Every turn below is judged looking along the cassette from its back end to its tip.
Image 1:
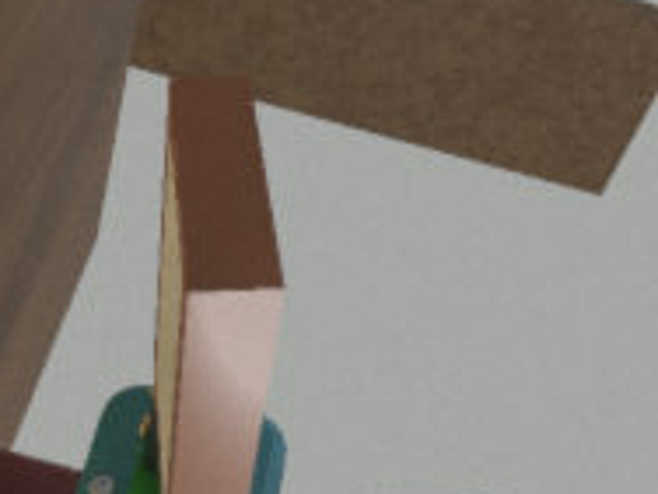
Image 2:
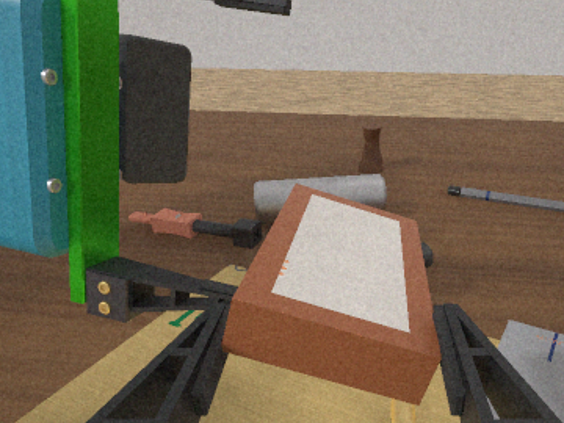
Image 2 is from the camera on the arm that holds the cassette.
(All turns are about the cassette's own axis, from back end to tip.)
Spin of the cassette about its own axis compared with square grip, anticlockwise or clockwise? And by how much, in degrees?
17.4° clockwise
